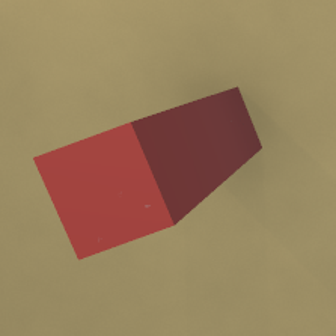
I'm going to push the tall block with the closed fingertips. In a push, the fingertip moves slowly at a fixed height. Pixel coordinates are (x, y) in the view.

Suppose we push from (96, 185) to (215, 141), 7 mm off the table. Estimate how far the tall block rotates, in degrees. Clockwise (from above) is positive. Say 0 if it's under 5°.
-39
